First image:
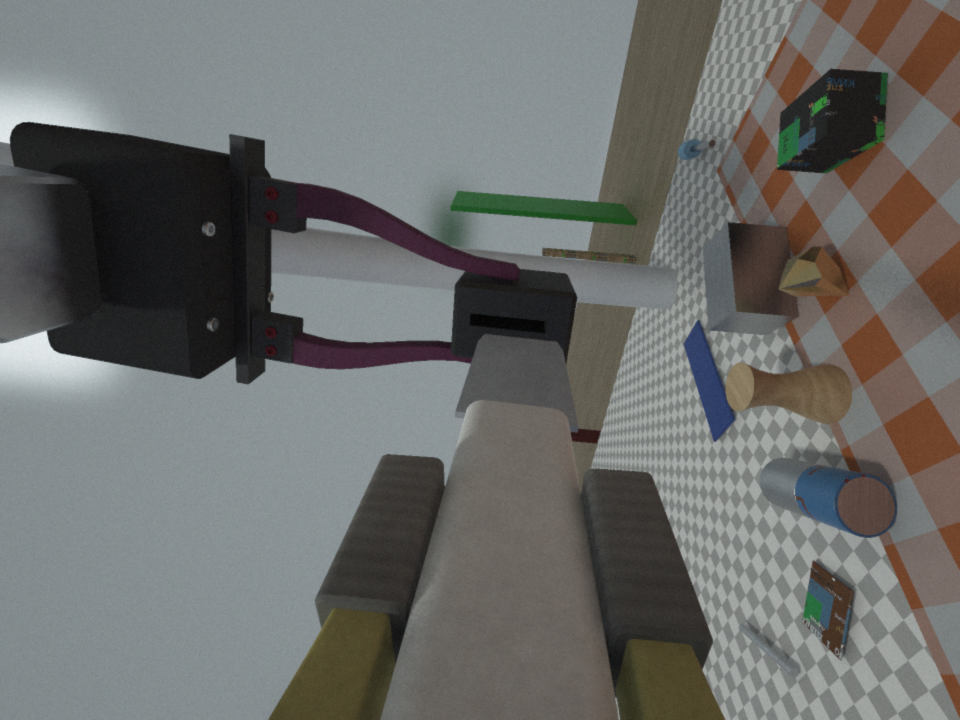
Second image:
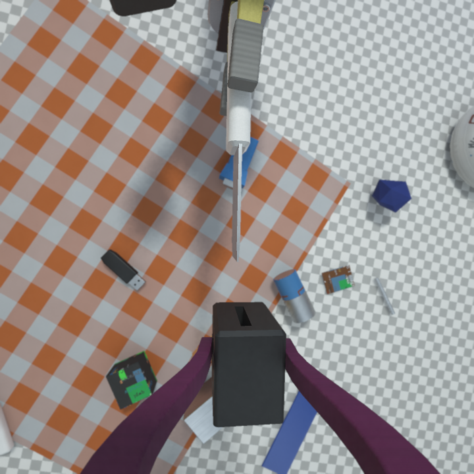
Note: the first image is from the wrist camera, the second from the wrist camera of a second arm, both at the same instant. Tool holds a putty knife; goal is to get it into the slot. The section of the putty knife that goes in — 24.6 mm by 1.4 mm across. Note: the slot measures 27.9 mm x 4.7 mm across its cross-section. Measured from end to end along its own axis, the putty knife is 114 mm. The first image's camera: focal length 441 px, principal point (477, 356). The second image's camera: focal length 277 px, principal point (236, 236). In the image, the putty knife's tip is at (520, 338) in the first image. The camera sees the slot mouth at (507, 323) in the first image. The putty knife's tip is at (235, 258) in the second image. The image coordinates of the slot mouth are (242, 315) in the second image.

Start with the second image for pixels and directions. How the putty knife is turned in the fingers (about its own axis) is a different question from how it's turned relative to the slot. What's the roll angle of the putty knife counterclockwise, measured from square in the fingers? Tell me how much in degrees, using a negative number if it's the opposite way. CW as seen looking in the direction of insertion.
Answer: -3.9

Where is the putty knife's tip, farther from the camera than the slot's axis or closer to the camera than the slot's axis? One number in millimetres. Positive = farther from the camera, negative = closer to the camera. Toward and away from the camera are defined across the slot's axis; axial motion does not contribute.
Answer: 4

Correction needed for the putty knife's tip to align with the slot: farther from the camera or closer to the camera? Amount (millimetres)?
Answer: 4 mm closer

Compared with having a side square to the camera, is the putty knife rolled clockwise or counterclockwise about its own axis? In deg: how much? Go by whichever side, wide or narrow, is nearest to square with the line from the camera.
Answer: 5.9° counterclockwise
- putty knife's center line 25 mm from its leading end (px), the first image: (518, 370)
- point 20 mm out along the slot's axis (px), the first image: (504, 341)
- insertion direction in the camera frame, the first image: [0.11, -0.36, 0.93]
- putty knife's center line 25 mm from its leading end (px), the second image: (236, 206)
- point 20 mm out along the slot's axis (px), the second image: (243, 273)
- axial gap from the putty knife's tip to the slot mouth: 26 mm
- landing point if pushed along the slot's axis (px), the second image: (234, 312)
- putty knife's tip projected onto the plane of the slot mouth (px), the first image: (521, 315)
